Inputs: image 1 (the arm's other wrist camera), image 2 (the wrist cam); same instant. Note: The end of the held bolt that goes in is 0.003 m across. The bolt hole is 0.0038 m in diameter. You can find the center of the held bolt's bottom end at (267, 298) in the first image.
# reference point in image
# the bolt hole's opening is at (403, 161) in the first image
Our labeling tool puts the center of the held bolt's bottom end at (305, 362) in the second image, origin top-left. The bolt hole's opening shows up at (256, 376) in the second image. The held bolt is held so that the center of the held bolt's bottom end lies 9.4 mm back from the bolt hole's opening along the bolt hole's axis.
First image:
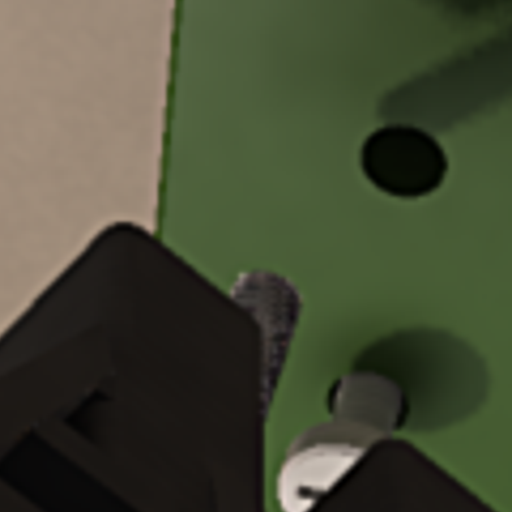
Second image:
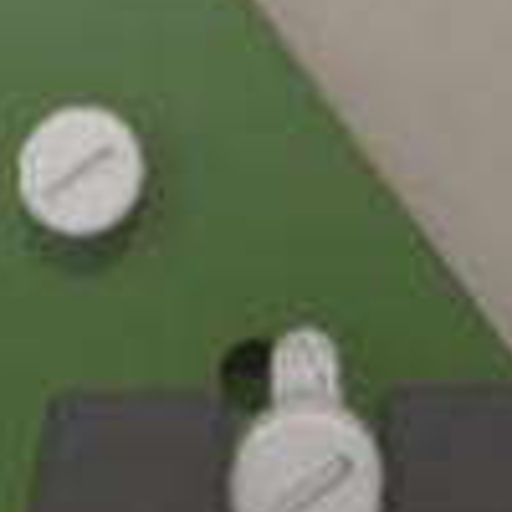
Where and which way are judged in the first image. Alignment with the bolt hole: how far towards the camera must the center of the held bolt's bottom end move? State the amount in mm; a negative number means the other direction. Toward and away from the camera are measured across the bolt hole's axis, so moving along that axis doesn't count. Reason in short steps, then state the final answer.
The first image: tip at (267, 298), bolt hole at (403, 161)
The second image: tip at (305, 362), bolt hole at (256, 376)
Let g be the gap along the axis, d the offset away from the first image's camera, and s the offset to the right in the first image
s ≈ -3.6 mm
In the first image it looks 6.8 mm out along the axis: 0.59 g + 0.81 d + 0.02 s = 6.8
In the second image it looks -0.7 mm out along the axis: 0.27 g - 0.81 d + 0.51 s = -0.7
Solving: g = 9.3 mm, d = 1.7 mm
=> 1.7
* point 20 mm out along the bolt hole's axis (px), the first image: (312, 465)
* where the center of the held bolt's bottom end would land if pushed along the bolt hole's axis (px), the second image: (304, 309)
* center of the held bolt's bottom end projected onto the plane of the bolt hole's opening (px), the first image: (312, 167)
